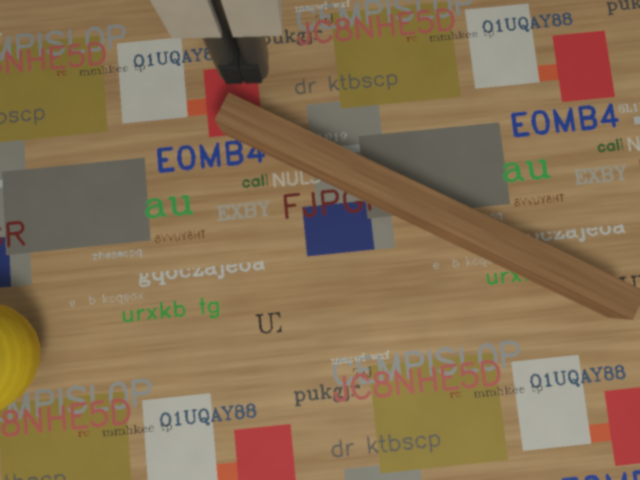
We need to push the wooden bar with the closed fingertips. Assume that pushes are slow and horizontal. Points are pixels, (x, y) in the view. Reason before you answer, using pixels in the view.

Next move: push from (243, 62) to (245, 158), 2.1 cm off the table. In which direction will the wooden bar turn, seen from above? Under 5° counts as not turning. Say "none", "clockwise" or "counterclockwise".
Center of mass: (422, 207)
Looking along the push, its line passes 9.7 cm right of the center of mass.
Pushing on the right turns it counterclockwise.
Answer: counterclockwise
